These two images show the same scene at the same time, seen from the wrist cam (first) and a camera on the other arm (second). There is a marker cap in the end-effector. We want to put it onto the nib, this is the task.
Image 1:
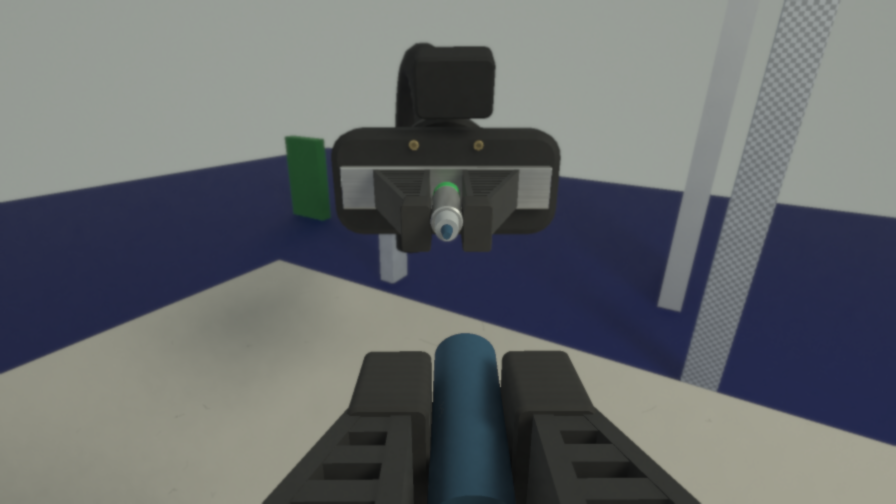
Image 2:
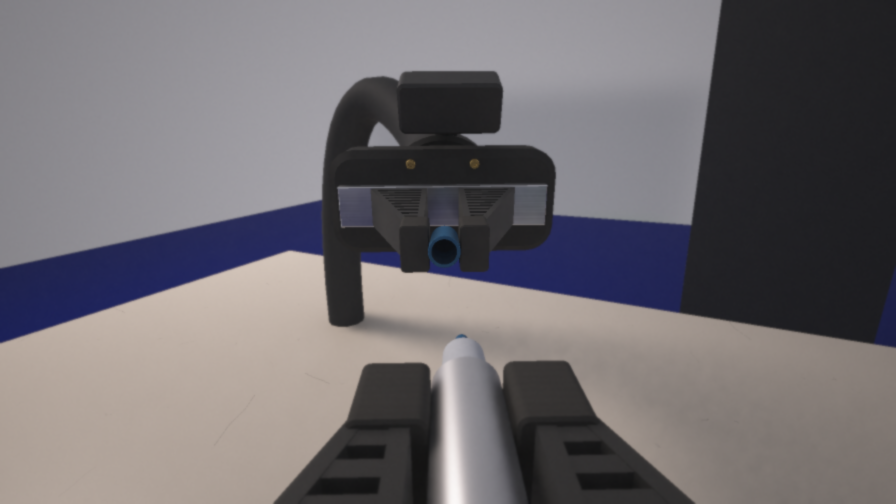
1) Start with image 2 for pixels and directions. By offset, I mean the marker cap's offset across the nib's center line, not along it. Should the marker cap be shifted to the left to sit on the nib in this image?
No
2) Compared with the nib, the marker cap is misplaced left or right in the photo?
Left
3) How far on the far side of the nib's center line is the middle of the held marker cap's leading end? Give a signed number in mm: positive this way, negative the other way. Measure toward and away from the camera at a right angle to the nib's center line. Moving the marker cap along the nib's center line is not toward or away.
1.5
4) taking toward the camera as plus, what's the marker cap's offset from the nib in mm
-1.5 mm
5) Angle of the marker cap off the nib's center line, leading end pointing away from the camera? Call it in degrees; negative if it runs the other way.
-7
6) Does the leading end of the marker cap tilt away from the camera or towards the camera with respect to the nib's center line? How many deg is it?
7° towards
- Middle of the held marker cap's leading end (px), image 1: [465, 356]
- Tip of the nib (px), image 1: [446, 236]
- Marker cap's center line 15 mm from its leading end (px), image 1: [467, 419]
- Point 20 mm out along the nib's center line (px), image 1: [447, 258]
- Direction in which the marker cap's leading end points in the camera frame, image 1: [0.01, -0.47, 0.88]
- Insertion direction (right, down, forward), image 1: [-0.01, -0.36, 0.93]
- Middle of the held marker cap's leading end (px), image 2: [444, 251]
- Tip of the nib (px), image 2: [461, 339]
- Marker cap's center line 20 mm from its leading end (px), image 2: [444, 243]
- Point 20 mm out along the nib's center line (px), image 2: [458, 300]
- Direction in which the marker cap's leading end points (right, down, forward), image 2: [0.00, 0.18, -0.98]
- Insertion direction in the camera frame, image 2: [0.02, 0.30, -0.95]
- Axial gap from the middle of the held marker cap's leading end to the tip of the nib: 67.0 mm
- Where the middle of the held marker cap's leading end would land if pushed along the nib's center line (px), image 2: [446, 347]
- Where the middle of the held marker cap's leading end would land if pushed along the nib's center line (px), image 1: [456, 240]
